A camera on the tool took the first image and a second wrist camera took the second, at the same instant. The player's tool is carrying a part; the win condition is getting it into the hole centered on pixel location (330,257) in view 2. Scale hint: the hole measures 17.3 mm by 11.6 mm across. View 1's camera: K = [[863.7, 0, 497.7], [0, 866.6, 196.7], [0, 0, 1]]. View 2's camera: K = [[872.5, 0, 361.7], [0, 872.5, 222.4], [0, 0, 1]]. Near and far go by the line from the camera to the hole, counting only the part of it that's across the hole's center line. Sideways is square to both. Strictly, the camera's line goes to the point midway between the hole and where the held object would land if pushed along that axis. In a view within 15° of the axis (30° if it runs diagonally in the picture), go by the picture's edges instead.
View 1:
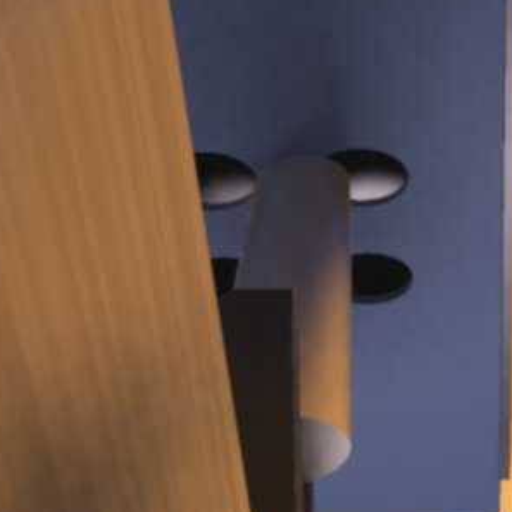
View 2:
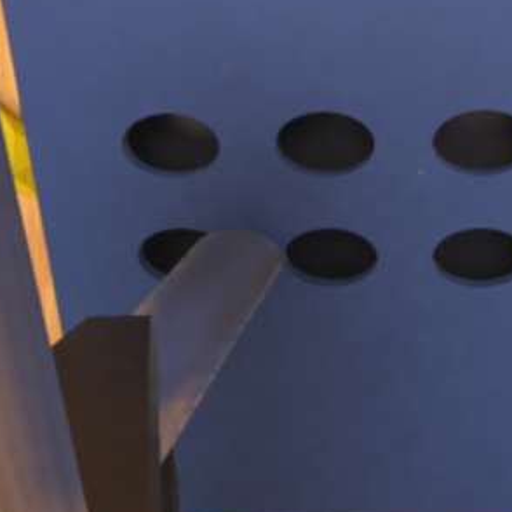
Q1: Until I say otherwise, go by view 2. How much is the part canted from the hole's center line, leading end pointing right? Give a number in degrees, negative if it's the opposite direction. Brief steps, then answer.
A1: Leading end at [237, 257]
30 mm back along its center line: [180, 333]
If it were straight, that would be at [196, 341]
The difference has a component of 18.0 px left
At about 6.75 px/mm, that's 18.0 / 6.75 = 2.7 mm
Its tail end leans asin(2.7 / 30) = 5° that way, so its leading end points right
So: 5

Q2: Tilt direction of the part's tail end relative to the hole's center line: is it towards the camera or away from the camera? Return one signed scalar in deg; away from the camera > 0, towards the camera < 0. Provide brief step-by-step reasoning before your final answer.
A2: If it were straight, the part would be seen about 28° from end-on
It's seen about 28° from end-on
Its tail end leans 28 - 28 = 0°
So: 0

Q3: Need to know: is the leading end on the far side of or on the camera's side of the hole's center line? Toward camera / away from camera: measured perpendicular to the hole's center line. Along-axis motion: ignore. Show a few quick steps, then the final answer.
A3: View 2: leading end at [237, 257], hole at [330, 257]
View 1: leading end at [303, 183], hole at [207, 181]
Let g be the gap along the axis, d the offset away from view 2's camera, and s the offset to the right in view 2
s ≈ -15.8 mm
In view 2 it looks 4.0 mm out along the axis: 0.43 g + 0.9 d + 0.1 s = 4.0
In view 1 it looks -6.9 mm out along the axis: 0.49 g - 0.86 d + 0.14 s = -6.9
Solving: g = 0.7 mm, d = 5.9 mm
So: Far side
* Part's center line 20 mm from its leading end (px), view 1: [297, 244]
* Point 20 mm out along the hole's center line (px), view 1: [178, 237]
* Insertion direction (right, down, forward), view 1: [-0.07, -0.46, 0.89]
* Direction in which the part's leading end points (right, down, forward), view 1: [-0.15, -0.49, 0.86]
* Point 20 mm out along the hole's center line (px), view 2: [317, 310]
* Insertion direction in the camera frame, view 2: [0.07, -0.38, 0.92]
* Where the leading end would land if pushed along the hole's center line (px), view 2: [238, 255]
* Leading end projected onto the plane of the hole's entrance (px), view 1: [303, 181]

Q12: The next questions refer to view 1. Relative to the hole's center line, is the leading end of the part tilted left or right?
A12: Left

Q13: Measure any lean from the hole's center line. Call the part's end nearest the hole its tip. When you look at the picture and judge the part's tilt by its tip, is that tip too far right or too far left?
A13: The tip is too far left.
